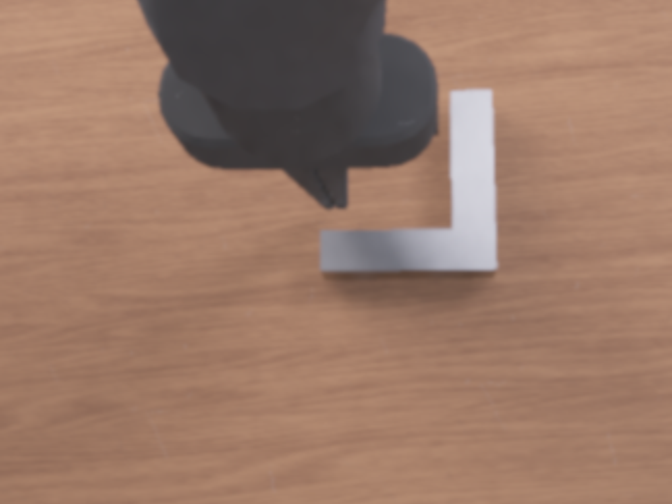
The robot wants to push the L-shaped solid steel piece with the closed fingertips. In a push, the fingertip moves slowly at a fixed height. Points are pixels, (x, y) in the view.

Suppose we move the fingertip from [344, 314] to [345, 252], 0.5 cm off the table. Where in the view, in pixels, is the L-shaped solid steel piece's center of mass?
[438, 213]

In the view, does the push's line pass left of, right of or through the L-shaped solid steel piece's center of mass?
Left of it

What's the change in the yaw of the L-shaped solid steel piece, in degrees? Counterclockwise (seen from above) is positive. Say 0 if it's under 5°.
-14
